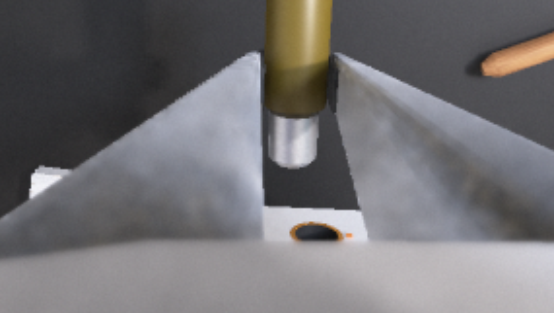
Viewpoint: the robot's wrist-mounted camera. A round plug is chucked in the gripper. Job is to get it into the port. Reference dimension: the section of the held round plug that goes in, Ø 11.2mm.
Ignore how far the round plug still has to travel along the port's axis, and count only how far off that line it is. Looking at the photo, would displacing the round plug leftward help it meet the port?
No

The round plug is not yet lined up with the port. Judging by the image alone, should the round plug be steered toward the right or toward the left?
Toward the right

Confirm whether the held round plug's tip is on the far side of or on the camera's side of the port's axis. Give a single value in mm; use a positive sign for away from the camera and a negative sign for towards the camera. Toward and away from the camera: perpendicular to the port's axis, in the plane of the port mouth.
-11

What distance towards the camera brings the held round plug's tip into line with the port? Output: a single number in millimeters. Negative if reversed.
-11

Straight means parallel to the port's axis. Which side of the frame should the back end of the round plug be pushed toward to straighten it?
Right

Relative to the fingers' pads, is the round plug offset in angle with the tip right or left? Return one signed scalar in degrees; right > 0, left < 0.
0
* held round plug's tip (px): (291, 161)
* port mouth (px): (316, 235)
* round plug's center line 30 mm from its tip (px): (297, 34)
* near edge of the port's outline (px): (316, 246)
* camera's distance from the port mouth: 17.8 cm
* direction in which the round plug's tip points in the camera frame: [-0.05, 0.95, 0.30]
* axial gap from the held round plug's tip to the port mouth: 24 mm
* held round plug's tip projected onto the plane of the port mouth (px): (282, 252)
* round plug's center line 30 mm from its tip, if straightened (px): (304, 34)
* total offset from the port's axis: 13 mm
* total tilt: 3 degrees
